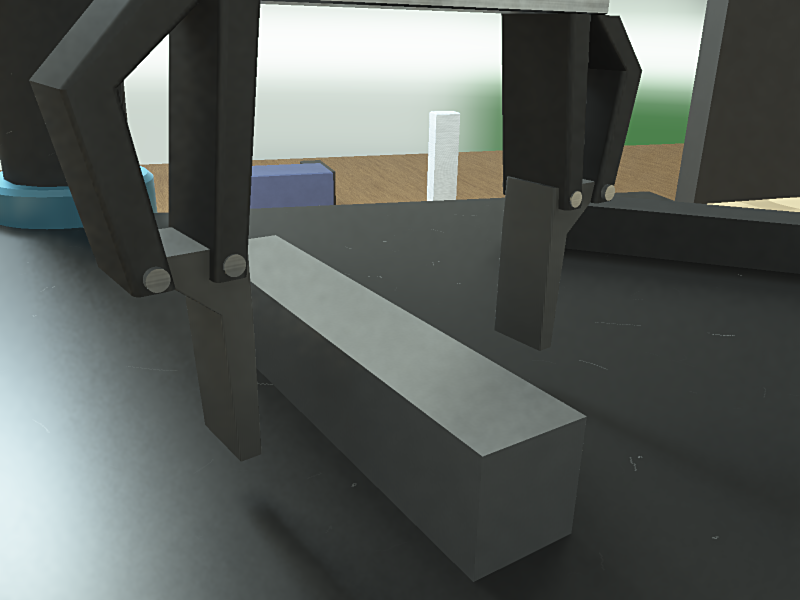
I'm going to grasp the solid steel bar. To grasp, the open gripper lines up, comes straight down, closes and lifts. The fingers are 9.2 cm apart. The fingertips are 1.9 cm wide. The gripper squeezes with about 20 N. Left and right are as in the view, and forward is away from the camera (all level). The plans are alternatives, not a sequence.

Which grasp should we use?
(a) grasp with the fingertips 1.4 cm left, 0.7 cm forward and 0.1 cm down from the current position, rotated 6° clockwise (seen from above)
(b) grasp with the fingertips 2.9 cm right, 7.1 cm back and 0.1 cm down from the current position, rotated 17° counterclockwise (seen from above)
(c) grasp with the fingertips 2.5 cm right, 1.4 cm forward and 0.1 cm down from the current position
(a)
